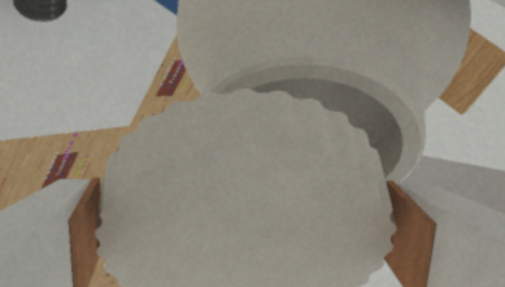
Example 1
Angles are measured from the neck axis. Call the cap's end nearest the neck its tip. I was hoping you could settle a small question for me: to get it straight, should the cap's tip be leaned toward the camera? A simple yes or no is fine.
Yes

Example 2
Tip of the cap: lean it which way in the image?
Right

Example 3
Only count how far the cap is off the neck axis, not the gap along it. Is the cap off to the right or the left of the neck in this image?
The left

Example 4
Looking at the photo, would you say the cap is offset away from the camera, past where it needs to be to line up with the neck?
No

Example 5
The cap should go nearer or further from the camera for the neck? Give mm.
Further, 1.6 mm.

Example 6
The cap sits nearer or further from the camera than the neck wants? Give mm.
Nearer, 1.6 mm.
